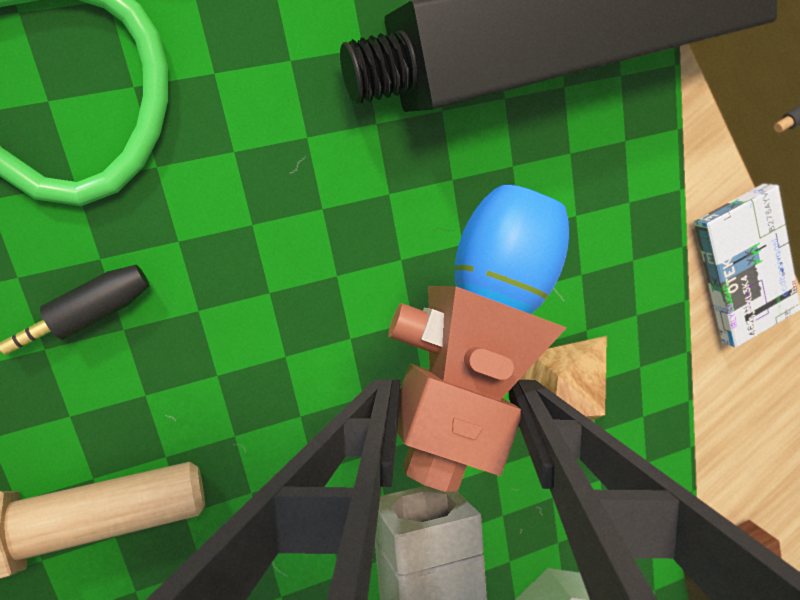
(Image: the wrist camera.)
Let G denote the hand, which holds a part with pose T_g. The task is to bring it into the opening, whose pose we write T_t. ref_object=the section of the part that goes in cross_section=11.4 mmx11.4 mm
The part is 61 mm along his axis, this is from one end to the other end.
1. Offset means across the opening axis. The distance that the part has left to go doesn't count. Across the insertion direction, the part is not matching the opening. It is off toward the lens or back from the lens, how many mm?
Toward the lens, 5 mm.

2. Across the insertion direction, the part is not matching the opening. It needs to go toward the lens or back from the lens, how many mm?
Back from the lens, 5 mm.

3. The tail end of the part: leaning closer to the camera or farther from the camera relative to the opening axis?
farther

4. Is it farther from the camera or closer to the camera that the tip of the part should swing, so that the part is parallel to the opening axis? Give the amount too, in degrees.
farther, 10 deg
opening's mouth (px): (423, 505)
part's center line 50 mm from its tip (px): (510, 251)
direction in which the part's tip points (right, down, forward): [-0.34, 0.94, -0.03]
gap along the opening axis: 8 mm
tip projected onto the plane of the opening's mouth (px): (432, 516)
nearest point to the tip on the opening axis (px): (420, 471)
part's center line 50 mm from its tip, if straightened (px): (409, 236)
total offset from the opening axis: 5 mm
